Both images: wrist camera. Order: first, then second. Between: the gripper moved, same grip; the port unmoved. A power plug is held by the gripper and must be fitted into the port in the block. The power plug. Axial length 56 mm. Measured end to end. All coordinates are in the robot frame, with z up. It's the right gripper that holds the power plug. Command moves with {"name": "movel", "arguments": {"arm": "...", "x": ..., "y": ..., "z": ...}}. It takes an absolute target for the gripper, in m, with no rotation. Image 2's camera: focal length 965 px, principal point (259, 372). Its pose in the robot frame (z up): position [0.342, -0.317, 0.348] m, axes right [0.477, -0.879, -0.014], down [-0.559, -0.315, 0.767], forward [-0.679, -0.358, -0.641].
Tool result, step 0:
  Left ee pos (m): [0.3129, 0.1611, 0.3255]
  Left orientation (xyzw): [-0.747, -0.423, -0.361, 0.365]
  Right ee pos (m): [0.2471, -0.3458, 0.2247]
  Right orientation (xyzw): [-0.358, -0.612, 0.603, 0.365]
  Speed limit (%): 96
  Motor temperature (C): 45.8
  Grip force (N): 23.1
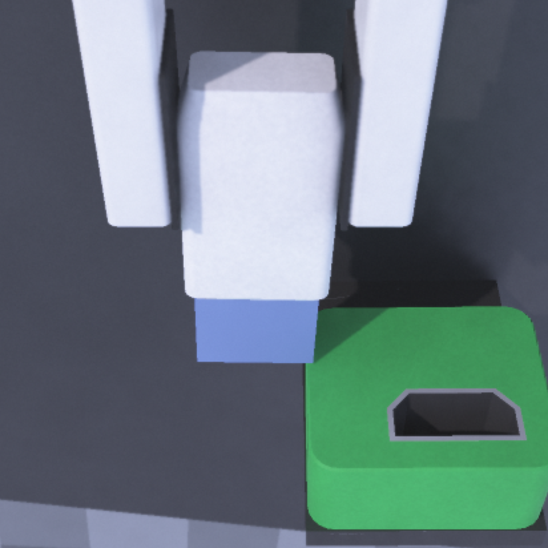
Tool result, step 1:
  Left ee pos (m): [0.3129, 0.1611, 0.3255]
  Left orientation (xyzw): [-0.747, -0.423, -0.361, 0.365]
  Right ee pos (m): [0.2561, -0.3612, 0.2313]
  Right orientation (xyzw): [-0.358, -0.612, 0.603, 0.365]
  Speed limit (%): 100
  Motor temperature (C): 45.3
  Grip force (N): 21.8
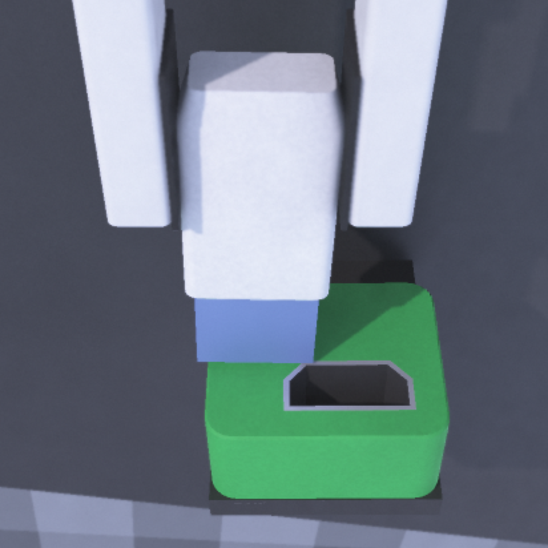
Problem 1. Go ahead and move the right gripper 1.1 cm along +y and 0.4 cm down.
{"name": "movel", "arguments": {"arm": "right", "x": 0.2561, "y": -0.3502, "z": 0.2273}}

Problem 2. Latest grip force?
21.8 N

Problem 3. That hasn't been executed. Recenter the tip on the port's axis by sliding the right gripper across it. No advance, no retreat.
{"name": "movel", "arguments": {"arm": "right", "x": 0.2644, "y": -0.3755, "z": 0.2404}}
